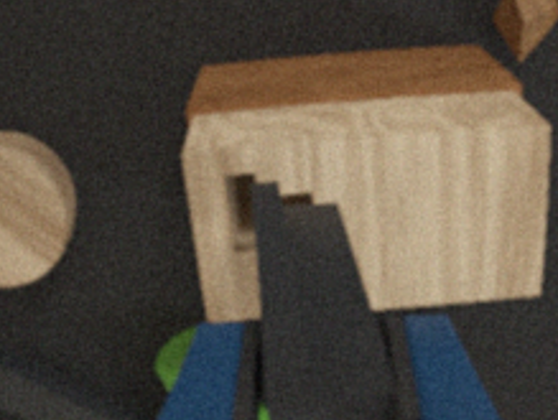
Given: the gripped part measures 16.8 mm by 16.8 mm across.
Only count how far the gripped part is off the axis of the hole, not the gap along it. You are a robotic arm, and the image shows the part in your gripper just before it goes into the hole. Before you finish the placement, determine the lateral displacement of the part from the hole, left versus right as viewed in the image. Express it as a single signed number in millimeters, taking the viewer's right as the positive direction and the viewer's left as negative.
+5 mm

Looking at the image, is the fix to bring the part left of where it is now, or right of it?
The fix is to bring it left.

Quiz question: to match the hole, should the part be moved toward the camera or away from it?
Away from it

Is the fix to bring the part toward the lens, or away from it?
Away from the lens, 2 mm.

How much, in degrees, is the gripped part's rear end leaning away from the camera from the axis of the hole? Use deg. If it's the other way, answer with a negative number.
0
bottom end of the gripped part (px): x=296, y=219
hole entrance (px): x=271, y=211
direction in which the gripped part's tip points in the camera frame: [-0.03, -0.48, 0.88]
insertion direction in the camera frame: [0.03, -0.48, 0.88]
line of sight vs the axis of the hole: 24°
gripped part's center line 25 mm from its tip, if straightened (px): x=299, y=280
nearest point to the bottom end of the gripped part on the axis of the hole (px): x=271, y=228
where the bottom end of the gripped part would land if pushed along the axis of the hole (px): x=295, y=201
